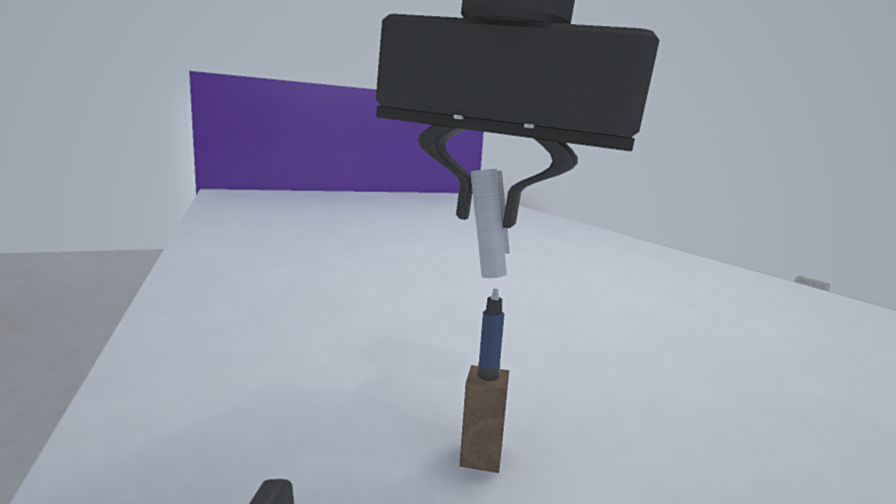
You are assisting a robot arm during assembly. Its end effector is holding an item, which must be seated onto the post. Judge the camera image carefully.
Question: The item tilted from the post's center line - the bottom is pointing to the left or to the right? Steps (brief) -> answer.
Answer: Bottom at (494, 275)
50 mm back along its center line: (484, 178)
If it were straight, that would be at (502, 177)
The difference has a component of 18.3 px to the left
At about 2.02 px/mm, that's 18.3 / 2.02 = 9.1 mm
Its rear end leans asin(9.1 / 50) = 10° that way, so its bottom points to the right
Answer: Right

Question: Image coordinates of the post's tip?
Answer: (495, 289)

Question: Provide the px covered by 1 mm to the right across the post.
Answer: 2.0

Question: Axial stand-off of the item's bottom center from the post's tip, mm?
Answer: 6.6 mm

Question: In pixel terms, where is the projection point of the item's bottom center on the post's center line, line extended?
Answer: (496, 277)

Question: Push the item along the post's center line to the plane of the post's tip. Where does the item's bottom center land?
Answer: (493, 288)

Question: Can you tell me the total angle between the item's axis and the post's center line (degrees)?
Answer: 12
